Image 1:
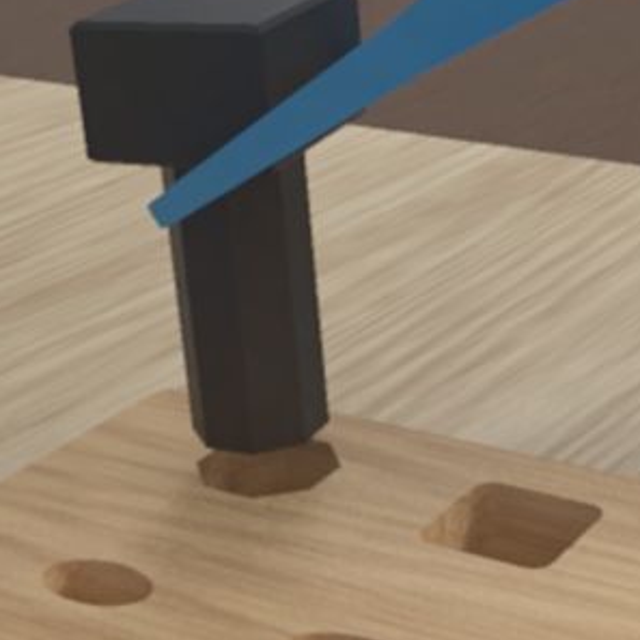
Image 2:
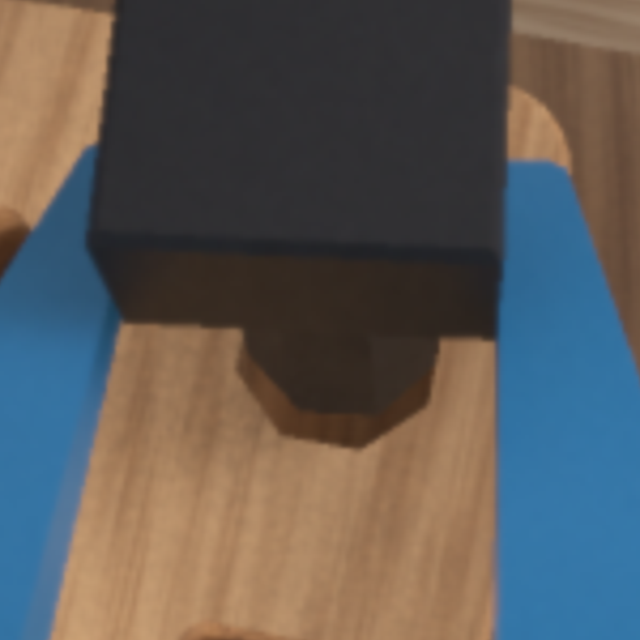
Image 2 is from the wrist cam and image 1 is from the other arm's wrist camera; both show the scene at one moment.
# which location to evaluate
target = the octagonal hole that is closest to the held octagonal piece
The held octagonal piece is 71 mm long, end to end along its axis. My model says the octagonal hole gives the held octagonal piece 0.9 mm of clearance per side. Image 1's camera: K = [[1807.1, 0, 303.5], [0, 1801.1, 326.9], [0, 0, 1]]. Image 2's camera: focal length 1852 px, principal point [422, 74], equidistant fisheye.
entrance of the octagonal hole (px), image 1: [268, 464]
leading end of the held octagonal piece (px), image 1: [260, 424]
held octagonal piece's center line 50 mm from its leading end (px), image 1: [229, 132]
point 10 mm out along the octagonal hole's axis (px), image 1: [263, 409]
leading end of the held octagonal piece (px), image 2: [344, 324]
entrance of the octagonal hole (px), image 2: [339, 349]
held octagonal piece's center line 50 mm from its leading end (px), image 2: [320, 158]
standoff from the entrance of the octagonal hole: 6.7 mm
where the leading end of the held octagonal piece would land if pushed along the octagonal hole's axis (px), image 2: [346, 339]
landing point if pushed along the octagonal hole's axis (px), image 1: [263, 461]
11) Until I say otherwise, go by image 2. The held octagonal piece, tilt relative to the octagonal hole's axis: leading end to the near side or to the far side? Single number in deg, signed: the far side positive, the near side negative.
-1
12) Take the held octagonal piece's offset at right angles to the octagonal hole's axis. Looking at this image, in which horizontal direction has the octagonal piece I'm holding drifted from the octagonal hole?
To the right.
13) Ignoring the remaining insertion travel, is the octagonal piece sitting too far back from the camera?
Yes.
